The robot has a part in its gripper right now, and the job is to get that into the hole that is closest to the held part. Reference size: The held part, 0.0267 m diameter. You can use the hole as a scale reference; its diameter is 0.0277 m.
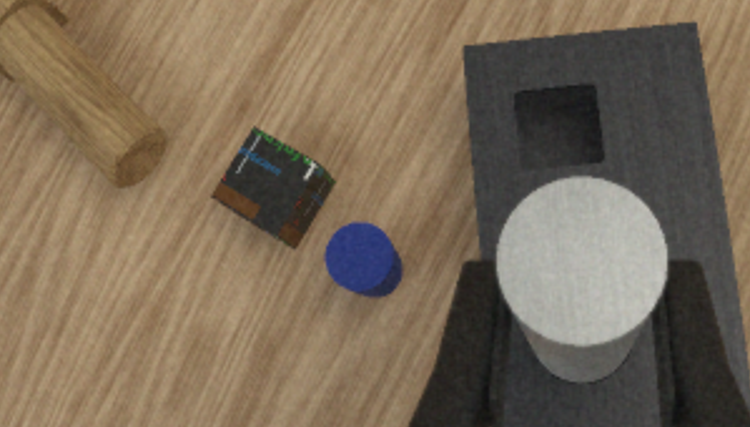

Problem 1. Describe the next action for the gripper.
It's lined up and straight, so push it straight in.
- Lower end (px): x=581, y=331
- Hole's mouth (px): x=582, y=332
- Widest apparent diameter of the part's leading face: 102 px
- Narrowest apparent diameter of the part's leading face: 100 px
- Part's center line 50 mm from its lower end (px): x=581, y=307
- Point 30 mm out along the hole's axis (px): x=582, y=318
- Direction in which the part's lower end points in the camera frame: [0.00, 0.27, 0.96]
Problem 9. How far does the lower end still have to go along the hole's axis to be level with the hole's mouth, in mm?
Can't tell exactly when looking along the axis: probably 0 to 28 mm. A look from the side would help.
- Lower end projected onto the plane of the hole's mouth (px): x=581, y=333
